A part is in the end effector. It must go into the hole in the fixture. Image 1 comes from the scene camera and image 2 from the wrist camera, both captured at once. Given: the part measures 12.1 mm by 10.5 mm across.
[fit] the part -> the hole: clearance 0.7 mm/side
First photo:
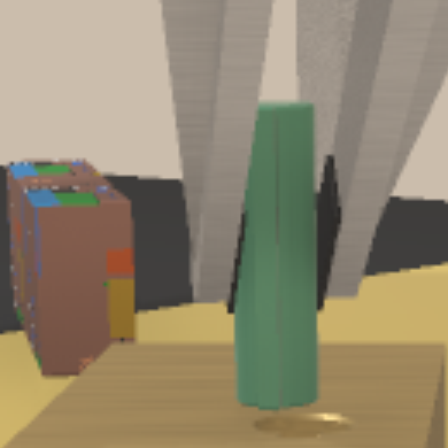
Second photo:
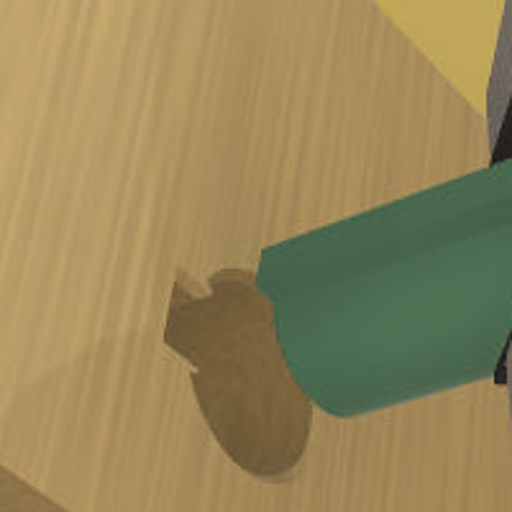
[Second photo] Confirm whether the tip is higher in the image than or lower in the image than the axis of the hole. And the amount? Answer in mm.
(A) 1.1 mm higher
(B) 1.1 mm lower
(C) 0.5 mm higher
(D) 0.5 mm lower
A

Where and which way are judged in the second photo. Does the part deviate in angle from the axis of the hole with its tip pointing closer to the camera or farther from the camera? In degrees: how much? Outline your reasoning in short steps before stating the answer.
Tip at (323, 334)
10 mm back along its center line: (466, 288)
If it were straight, that would be at (466, 288)
The difference has a component of 0.0 px closer to the camera
At about 8.44 px/mm, that's 0.0 / 8.44 = 0.0 mm
Its back end leans asin(0.0 / 10) = 0° that way
So: 0 deg

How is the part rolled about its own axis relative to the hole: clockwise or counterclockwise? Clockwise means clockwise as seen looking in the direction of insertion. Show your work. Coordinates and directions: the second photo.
Across its tip, its midline runs from (311, 405) to (335, 266)
Matched to the hole, that would run from (314, 407) to (333, 264)
So it's rolled about 3° clockwise
So: clockwise

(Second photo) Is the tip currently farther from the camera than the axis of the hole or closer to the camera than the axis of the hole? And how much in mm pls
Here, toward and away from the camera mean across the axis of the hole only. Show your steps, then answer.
The second photo: tip at (323, 334), hole at (258, 374)
The first photo: tip at (277, 400), hole at (304, 424)
Let g be the gap along the axis, d the offset away from the second photo's camera, and s the offset downward in the second photo
s ≈ -1.1 mm
In the second photo it looks 4.4 mm out along the axis: 0.82 g + 0.57 d = 4.4
In the first photo it looks -3.3 mm across the axis (right is positive): -0.58 d + 0.81 s = -3.3
Solving: g = 2.5 mm, d = 4.2 mm
So: 4.2 mm farther
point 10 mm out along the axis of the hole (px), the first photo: (303, 345)
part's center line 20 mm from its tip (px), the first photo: (274, 241)
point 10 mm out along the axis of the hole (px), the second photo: (399, 330)
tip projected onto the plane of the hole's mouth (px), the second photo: (290, 345)
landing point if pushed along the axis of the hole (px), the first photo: (277, 420)
